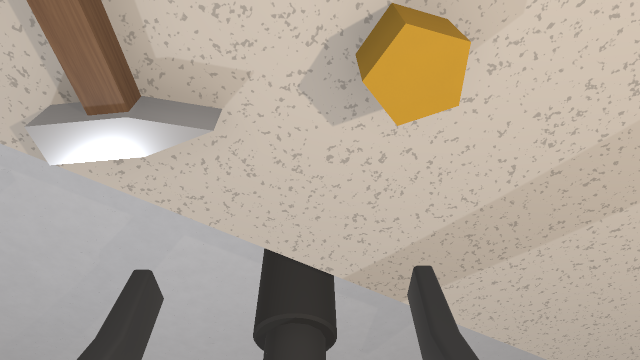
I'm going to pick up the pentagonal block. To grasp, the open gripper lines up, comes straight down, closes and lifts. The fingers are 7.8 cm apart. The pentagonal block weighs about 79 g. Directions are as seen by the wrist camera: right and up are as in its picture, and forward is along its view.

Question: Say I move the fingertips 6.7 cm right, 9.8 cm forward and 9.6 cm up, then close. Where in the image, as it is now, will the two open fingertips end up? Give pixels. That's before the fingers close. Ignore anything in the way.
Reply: (350, 69) and (487, 67)

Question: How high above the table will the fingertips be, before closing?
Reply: 2.4 cm

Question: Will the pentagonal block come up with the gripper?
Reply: Yes.
